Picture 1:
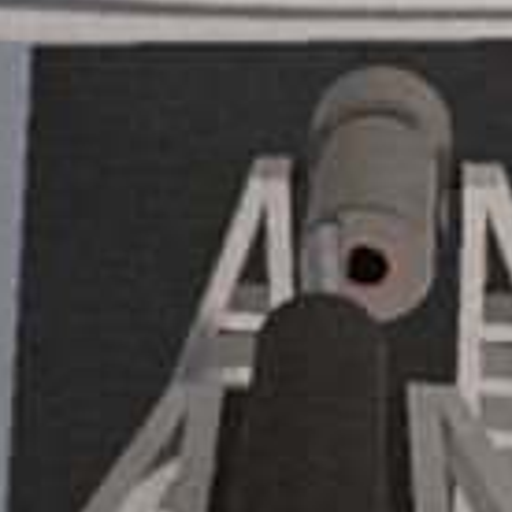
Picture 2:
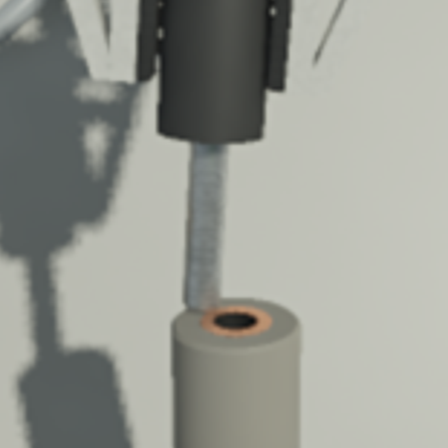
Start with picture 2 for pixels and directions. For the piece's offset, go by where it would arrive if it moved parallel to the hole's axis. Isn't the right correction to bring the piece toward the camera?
Yes
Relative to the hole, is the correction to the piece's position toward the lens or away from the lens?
Toward the lens
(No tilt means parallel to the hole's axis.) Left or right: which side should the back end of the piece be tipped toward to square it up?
Left
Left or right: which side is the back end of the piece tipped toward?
Right
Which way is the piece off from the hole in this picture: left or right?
left
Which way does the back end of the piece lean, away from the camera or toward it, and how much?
Away from the camera, 3 degrees.
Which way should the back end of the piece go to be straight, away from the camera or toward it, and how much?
Toward the camera, 3 degrees.
